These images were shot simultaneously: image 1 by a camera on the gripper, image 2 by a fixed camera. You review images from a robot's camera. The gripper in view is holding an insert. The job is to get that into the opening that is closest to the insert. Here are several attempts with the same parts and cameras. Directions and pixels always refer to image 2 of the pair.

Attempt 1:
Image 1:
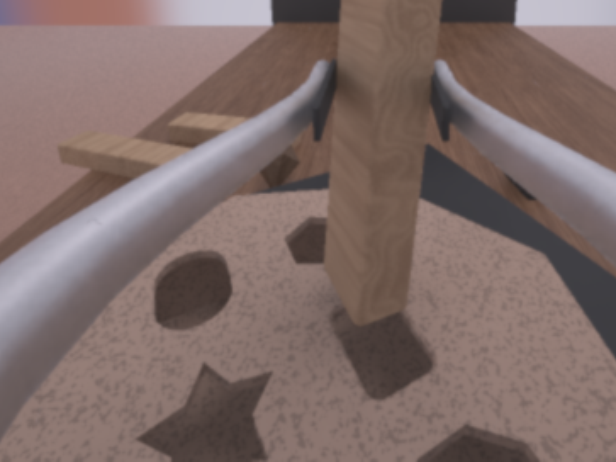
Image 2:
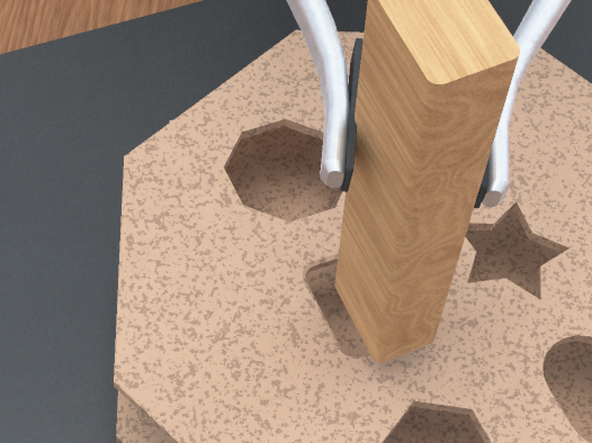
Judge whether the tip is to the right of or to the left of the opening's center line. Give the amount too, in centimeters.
right, 0.7 cm
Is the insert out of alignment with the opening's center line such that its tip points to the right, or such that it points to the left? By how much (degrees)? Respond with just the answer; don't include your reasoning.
right, 4 deg
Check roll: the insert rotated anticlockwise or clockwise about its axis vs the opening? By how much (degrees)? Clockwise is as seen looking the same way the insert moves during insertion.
clockwise, 1 deg
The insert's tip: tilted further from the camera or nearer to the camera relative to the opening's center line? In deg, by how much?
further, 4 deg
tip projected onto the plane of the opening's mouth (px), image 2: x=377, y=330

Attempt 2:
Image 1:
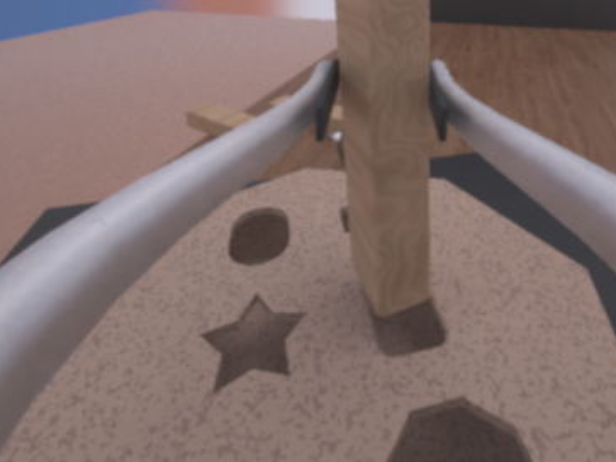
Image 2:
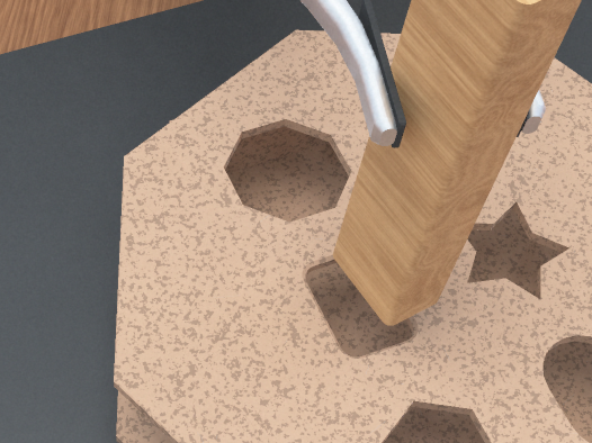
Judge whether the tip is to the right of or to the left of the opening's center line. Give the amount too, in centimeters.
right, 0.4 cm
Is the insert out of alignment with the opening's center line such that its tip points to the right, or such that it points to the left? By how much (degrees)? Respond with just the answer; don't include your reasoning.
left, 1 deg
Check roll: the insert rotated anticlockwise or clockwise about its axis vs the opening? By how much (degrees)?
anticlockwise, 9 deg
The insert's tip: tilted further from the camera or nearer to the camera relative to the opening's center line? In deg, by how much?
nearer, 1 deg
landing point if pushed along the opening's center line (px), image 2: x=377, y=300
